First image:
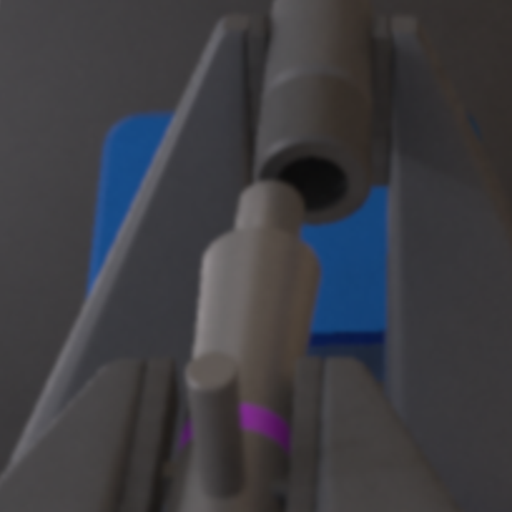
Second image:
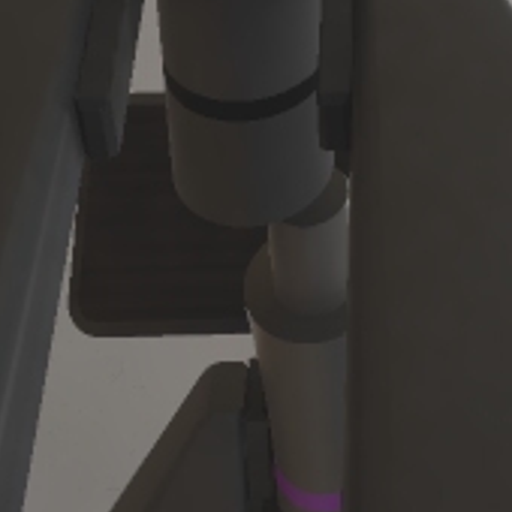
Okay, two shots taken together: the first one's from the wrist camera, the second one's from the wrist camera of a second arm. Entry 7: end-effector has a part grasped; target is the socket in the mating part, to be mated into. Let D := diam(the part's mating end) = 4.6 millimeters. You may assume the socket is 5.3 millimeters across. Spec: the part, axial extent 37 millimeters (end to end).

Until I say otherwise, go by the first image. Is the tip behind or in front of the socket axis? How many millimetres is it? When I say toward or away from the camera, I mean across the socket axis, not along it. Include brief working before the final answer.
Tip at (272, 204), socket at (312, 184)
Gap along the axis ≈ 1.1 mm
Pushed straight in, it lands at (273, 194)
Its miss has a component of 13.1 px away from the viewer
Scale that way ≈ 10.5 px/mm
Offset = 13.1 / 10.5 = 1.2 mm
Answer: 1.2 mm behind
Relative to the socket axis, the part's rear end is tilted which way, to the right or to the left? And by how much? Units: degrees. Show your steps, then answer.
Tip at (272, 204)
20 mm back along its center line: (240, 423)
If it were straight, that would be at (250, 422)
The difference has a component of 10.1 px to the left
At about 16.9 px/mm, that's 10.1 / 16.9 = 0.6 mm
Its rear end leans asin(0.6 / 20) = 2° that way, so its tip points to the right
Answer: 2° left
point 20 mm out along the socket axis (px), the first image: (299, 397)
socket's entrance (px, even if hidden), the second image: (254, 166)
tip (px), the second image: (307, 193)
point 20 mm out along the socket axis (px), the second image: (268, 403)
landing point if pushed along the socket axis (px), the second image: (307, 179)
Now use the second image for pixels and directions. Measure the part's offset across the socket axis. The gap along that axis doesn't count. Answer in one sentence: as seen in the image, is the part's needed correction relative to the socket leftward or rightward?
Its needed correction is leftward.
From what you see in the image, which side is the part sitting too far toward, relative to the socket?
The right
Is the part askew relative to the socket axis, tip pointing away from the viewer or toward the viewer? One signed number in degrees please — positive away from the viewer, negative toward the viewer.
0
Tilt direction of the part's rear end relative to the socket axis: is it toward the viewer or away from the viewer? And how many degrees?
0°
